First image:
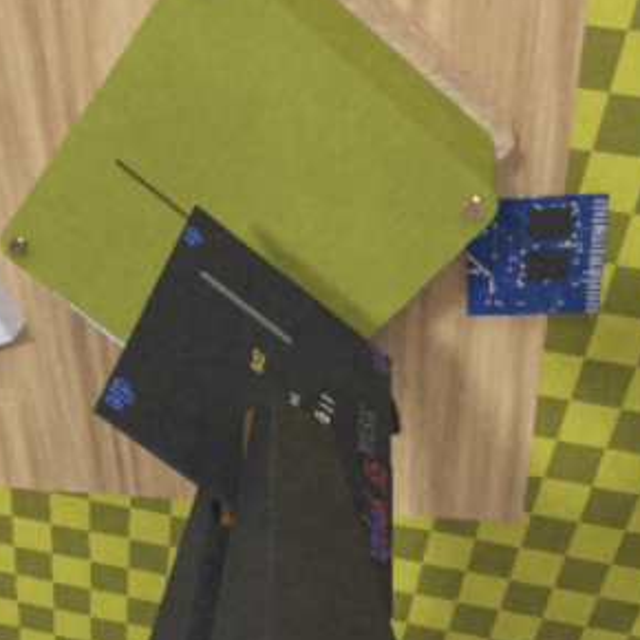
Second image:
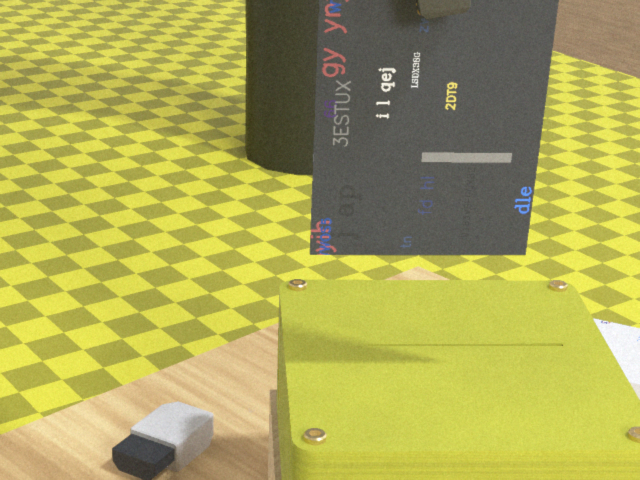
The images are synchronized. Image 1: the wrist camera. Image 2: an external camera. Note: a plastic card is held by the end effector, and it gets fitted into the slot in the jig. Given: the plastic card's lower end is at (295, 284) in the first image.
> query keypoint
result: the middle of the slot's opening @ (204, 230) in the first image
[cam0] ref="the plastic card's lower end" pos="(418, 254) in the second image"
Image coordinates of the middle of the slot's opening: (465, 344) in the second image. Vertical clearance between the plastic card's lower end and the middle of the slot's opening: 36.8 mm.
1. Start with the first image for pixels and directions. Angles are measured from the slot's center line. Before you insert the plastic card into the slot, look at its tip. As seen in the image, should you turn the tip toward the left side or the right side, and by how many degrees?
The right side, 2 degrees
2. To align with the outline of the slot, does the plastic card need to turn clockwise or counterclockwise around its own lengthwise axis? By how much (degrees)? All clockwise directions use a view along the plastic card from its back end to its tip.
0 deg
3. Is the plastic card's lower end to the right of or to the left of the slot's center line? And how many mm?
Right, 24 mm
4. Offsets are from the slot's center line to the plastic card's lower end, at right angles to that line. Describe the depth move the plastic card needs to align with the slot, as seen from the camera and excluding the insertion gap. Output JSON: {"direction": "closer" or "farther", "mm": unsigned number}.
{"direction": "farther", "mm": 15}
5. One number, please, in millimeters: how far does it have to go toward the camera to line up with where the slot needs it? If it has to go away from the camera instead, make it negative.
-15 mm
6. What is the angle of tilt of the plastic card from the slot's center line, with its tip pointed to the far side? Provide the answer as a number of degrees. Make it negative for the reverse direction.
5
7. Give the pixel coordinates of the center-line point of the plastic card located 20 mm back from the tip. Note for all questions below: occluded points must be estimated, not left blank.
(287, 324)
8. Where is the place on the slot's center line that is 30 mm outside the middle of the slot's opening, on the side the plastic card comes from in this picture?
(176, 284)
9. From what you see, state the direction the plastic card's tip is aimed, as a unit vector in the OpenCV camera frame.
[0.13, -0.52, 0.84]
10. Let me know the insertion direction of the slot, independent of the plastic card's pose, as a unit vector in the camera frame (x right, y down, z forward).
[0.19, -0.57, 0.80]
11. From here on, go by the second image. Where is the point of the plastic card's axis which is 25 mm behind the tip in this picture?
(425, 163)
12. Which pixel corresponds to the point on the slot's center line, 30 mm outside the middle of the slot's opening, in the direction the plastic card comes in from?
(474, 245)
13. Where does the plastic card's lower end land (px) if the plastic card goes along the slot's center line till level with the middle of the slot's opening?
(409, 384)
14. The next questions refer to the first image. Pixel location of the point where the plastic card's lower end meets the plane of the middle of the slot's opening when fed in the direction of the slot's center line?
(316, 216)
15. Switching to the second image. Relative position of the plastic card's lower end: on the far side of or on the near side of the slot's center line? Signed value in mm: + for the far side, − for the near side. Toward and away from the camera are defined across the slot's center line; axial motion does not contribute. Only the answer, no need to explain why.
-25
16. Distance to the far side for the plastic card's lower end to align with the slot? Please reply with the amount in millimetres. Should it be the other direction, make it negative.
25
